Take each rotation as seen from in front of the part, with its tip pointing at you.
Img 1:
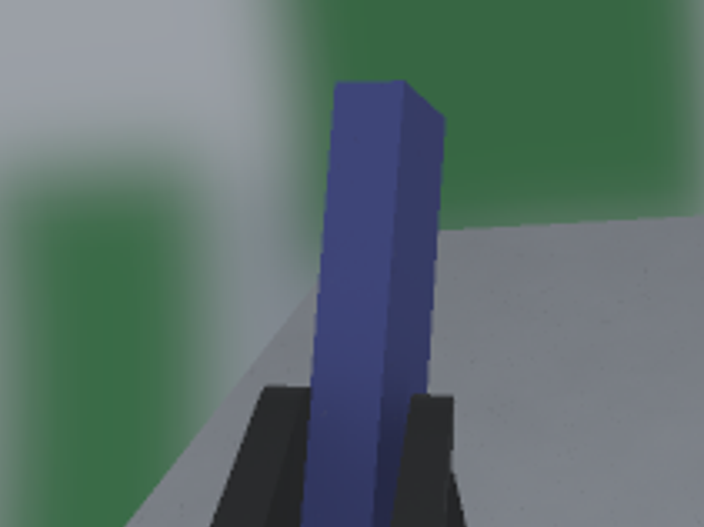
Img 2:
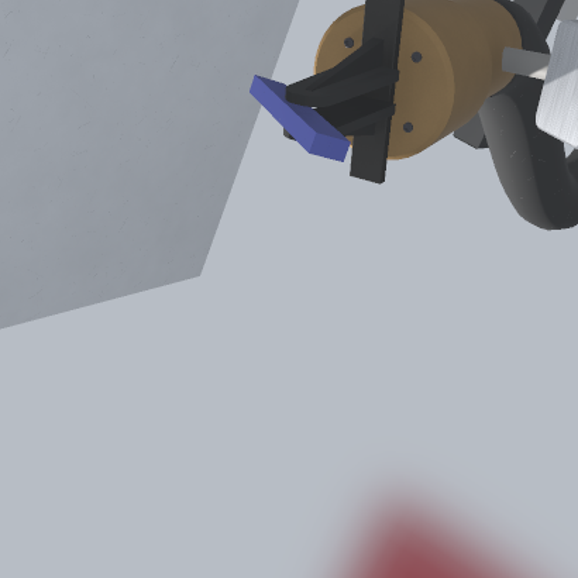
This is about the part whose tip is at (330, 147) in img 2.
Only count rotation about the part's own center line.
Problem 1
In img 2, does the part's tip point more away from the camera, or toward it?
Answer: toward
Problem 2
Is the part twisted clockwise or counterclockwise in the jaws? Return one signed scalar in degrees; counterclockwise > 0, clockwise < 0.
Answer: -16.4
